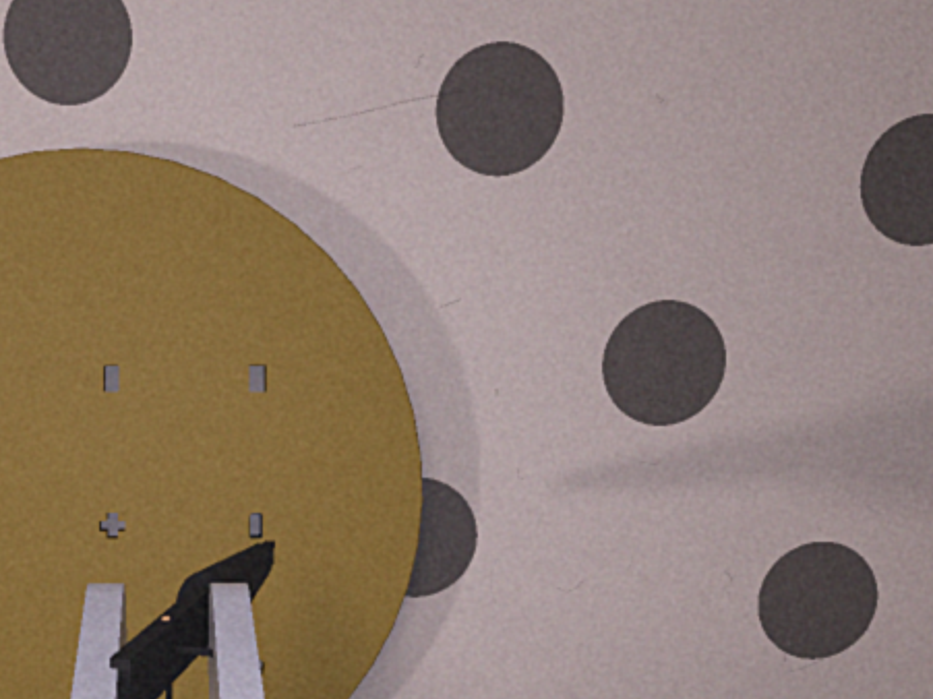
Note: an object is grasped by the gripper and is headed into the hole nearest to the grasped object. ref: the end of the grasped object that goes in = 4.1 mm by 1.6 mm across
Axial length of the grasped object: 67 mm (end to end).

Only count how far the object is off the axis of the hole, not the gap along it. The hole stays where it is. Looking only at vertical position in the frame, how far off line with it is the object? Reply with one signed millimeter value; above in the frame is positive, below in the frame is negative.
-2.0 mm
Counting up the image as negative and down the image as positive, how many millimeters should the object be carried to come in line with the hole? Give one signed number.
-2.0 mm
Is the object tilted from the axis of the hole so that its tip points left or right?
Right
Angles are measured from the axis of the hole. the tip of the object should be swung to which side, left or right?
left
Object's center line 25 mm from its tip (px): (228, 591)
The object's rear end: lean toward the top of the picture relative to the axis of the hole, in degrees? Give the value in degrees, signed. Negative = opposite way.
-7
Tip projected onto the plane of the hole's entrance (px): (258, 536)
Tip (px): (270, 551)
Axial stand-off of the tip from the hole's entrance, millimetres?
Unclear when looking along the axis: about 5 to 26 mm. A side view would settle it.
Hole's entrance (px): (256, 526)
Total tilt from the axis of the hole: 21 degrees
